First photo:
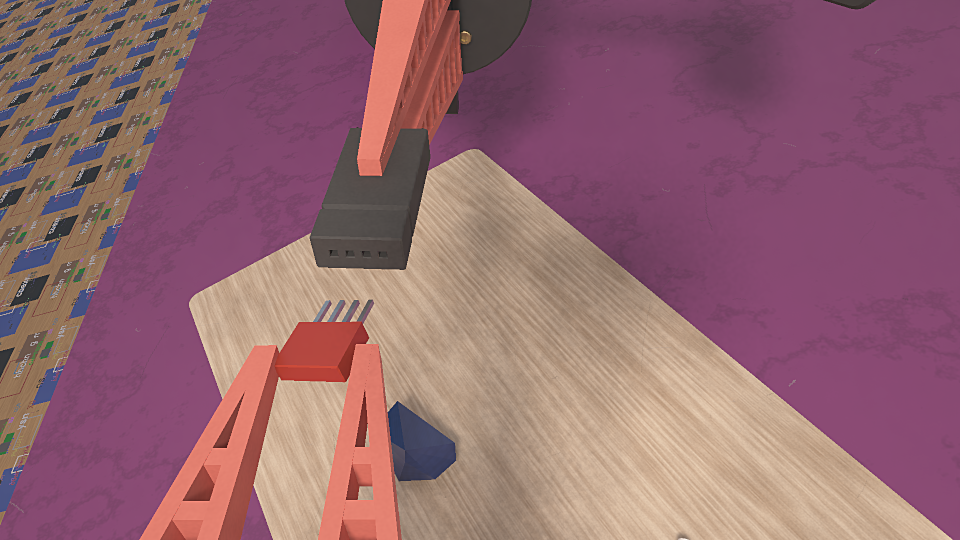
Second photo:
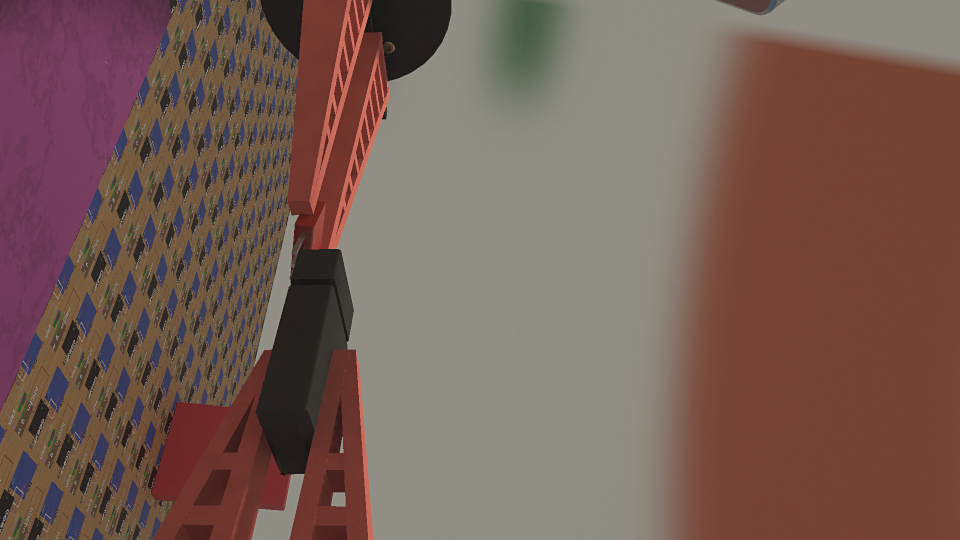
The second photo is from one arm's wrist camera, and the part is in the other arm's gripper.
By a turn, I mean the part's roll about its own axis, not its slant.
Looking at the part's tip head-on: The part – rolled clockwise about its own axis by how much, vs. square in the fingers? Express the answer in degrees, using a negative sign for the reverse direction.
13

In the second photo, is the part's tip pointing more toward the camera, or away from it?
Toward

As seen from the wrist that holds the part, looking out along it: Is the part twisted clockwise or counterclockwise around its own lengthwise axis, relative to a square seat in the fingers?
Counterclockwise
